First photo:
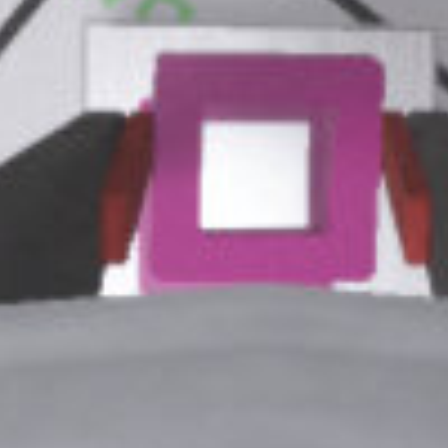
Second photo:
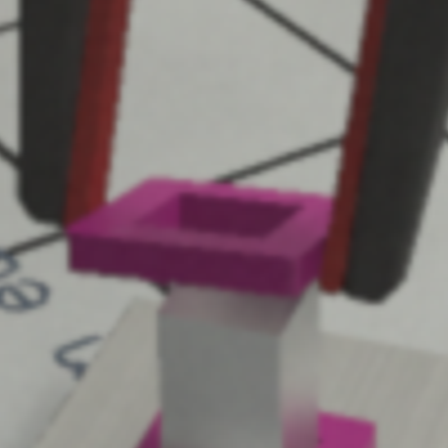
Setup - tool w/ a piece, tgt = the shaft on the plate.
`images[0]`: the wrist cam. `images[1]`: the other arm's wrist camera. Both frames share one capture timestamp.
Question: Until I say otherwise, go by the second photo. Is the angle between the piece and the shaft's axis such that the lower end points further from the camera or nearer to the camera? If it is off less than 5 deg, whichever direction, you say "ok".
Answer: nearer

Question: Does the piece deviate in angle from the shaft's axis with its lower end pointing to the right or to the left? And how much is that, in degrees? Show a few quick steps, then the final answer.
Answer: Lower end at (220, 255)
10 mm back along its center line: (219, 154)
If it were straight, that would be at (218, 165)
The difference has a component of 2.1 px to the right
At about 10.38 px/mm, that's 2.1 / 10.38 = 0.2 mm
Its top leans asin(0.2 / 10) = 1° that way, so its lower end points to the left
So: 1 deg left

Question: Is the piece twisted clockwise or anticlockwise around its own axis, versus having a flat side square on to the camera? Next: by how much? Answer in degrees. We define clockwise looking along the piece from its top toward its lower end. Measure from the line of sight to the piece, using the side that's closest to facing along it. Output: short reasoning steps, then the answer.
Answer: Across its lower end, its midline runs from (108, 242) to (334, 267)
Square to the camera, that would run from (100, 253) to (339, 256)
So it's rolled about 19° clockwise
So: 19 deg clockwise

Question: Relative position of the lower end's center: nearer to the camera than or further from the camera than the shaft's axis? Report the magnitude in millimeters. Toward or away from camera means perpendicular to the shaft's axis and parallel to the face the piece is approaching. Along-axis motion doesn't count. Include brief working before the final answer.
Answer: Lower end at (220, 255), shaft at (239, 290)
Gap along the axis ≈ 5.0 mm
Pushed straight on, it lands at (221, 297)
Its miss has a component of 6.7 px nearer to the camera
Scale that way ≈ 5.47 px/mm
Offset = 6.7 / 5.47 = 1.2 mm
So: 1.2 mm nearer

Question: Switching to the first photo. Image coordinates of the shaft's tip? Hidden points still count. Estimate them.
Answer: (247, 183)

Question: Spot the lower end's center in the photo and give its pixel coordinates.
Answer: (262, 163)

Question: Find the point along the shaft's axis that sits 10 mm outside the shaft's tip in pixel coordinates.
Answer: (253, 176)

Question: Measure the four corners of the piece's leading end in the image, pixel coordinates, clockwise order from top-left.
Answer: (153, 49), (378, 54), (367, 272), (147, 271)

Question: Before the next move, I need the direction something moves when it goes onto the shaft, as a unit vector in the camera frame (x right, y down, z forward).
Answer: [-0.05, 0.09, 0.99]

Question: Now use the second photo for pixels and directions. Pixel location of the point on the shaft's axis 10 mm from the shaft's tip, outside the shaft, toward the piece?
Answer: (237, 204)

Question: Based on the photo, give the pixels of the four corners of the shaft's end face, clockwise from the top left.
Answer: (199, 247), (319, 269), (280, 337), (155, 313)

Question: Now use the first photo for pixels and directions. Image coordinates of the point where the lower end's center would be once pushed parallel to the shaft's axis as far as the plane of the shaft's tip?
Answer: (259, 167)
